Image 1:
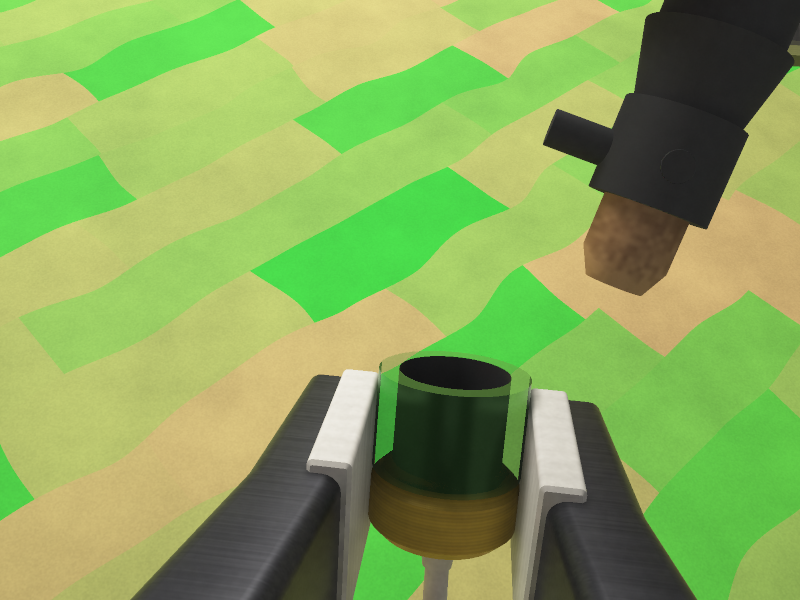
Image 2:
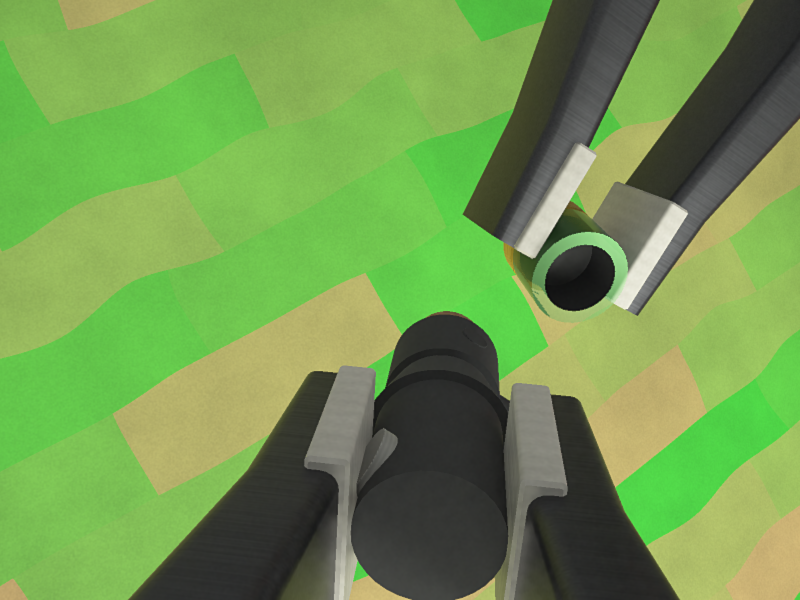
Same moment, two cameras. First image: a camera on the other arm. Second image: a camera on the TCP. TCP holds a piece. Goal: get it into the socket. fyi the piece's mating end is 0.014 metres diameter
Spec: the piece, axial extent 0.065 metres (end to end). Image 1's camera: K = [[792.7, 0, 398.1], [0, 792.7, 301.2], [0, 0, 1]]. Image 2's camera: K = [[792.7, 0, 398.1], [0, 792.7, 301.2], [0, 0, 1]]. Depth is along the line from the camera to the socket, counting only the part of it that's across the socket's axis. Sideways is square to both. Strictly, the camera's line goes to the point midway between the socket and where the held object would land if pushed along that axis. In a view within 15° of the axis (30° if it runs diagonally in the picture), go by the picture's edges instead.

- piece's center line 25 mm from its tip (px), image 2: (442, 392)
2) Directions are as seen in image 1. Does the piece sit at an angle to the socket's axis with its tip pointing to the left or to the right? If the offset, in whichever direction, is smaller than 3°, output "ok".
left
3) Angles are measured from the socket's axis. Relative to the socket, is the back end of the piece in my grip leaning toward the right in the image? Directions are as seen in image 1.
Yes
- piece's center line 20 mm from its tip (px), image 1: (663, 167)
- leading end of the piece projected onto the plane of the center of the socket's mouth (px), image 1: (604, 350)
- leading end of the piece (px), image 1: (613, 284)
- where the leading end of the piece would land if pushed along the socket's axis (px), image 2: (436, 310)
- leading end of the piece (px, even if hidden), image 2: (447, 335)
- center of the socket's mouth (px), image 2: (580, 278)
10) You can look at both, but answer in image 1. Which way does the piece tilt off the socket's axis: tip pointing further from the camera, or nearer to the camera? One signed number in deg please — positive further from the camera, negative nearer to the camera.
-3.9
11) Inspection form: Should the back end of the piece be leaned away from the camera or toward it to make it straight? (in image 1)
The back end should be leaned 3.9° toward the camera.
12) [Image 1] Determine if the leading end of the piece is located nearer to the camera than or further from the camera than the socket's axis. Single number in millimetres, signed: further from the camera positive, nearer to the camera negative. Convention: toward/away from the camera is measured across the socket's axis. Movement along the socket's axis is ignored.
+23
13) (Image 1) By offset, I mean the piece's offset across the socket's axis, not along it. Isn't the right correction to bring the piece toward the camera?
Yes
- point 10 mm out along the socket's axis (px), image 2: (597, 299)
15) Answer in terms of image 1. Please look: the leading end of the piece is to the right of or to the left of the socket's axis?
right
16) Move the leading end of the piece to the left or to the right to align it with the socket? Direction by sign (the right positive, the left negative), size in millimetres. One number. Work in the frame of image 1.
-22
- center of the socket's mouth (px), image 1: (455, 371)
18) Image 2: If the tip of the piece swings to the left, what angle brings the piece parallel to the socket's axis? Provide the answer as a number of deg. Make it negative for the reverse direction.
+8.8
